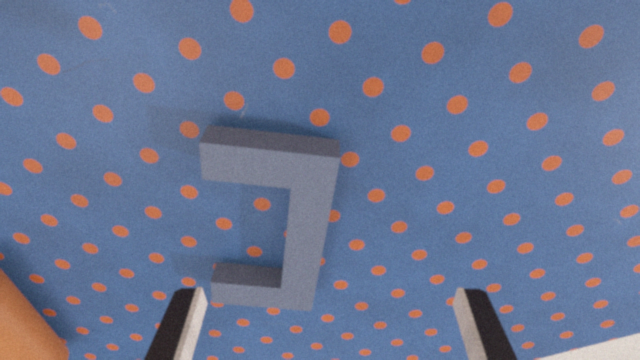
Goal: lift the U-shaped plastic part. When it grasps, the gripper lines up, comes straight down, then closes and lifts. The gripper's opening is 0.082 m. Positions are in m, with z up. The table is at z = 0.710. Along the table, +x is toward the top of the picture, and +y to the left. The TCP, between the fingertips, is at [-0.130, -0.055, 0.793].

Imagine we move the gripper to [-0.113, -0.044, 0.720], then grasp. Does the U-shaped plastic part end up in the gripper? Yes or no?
No

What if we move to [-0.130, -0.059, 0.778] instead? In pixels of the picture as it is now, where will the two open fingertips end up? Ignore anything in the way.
[227, 258] and [454, 258]

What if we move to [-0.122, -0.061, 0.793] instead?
[217, 281] and [476, 281]

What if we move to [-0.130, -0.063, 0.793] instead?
[228, 295] and [478, 295]
